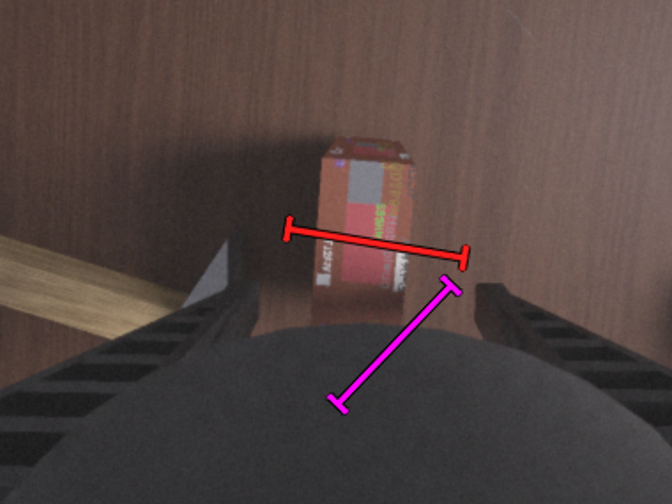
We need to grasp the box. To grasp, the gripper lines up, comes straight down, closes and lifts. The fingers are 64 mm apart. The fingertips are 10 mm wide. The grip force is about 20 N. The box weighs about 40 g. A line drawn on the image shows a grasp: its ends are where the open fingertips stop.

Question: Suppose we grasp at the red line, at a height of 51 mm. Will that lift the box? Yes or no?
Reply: Yes
